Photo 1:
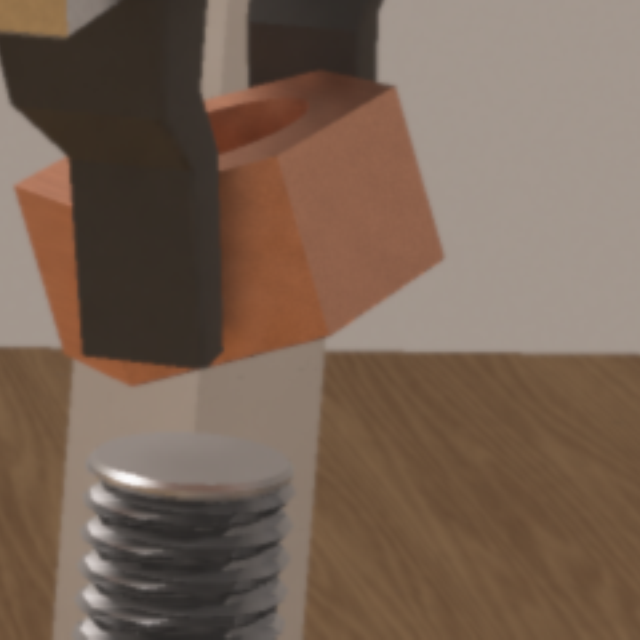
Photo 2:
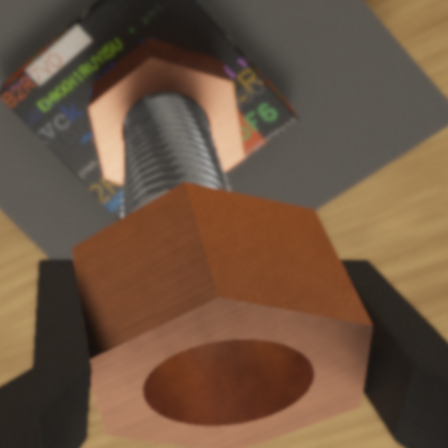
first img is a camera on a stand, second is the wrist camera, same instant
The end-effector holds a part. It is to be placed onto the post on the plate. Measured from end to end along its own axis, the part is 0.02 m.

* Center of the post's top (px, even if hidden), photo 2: (181, 242)
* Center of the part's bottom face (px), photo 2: (195, 269)
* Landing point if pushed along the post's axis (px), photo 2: (186, 215)
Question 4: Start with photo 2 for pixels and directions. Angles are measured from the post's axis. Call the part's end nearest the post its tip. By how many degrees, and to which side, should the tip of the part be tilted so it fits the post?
5° to the right
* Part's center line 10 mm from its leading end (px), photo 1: (229, 224)
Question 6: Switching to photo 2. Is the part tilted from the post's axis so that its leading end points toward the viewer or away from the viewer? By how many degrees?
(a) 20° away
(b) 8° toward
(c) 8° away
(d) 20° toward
d
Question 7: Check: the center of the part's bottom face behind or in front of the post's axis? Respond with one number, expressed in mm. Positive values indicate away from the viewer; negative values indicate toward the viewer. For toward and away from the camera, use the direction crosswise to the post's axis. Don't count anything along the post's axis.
-5.9
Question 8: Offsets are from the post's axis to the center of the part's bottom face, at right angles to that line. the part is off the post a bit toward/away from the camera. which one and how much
toward, 5.9 mm
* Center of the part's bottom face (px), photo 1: (254, 308)
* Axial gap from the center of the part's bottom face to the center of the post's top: 17.8 mm
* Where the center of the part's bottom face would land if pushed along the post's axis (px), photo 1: (242, 466)
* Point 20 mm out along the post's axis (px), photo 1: (205, 281)
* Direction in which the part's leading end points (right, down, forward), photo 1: [0.26, 0.96, 0.11]
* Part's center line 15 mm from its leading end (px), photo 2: (217, 351)
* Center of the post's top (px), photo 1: (192, 457)
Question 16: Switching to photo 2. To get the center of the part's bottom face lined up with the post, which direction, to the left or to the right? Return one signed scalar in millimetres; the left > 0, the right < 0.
1.6
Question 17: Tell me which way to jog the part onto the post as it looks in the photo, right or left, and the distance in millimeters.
Left, 1.6 millimeters
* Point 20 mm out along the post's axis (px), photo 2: (191, 307)
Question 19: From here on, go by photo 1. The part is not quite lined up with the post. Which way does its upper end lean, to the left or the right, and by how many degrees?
To the left, 20°
